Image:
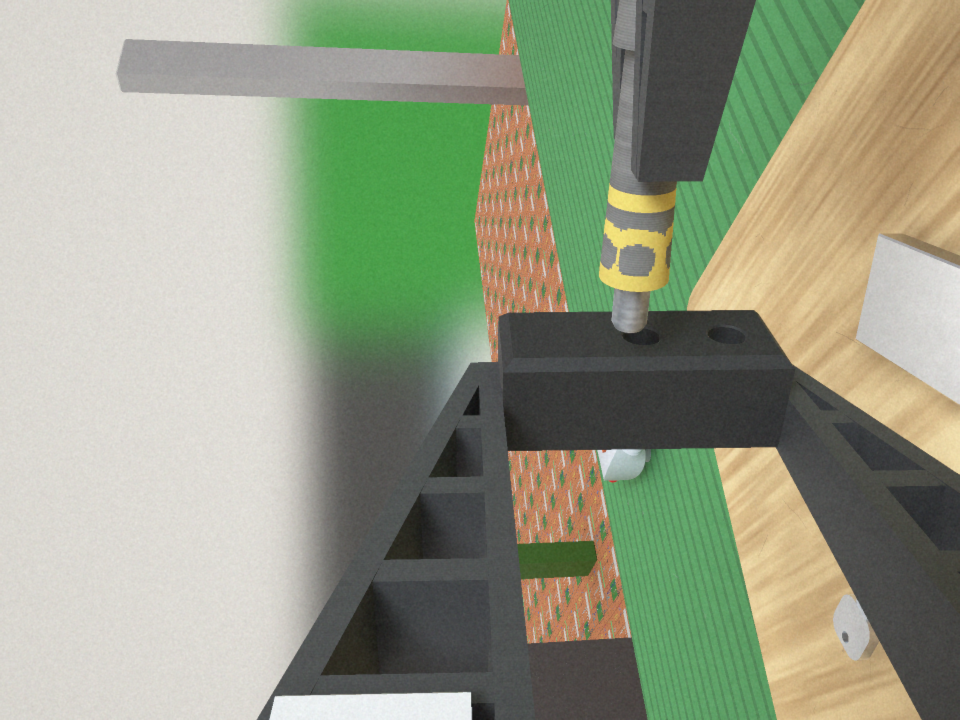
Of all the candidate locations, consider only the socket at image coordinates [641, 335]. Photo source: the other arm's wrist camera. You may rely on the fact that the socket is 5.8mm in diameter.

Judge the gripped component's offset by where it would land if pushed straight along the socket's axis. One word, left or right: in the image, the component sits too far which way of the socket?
left

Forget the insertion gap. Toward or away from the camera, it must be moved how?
Away from the camera

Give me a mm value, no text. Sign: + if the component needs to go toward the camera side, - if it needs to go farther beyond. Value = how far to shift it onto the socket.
-8.4

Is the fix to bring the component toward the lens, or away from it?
Away from the lens, 8.4 mm.
